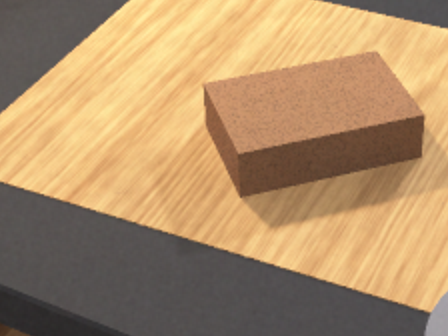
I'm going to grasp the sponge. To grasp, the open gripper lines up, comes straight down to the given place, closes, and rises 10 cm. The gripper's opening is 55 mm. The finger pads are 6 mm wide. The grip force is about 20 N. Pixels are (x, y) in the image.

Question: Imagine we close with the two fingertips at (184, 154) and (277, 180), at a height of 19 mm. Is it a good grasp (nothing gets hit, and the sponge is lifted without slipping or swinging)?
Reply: No
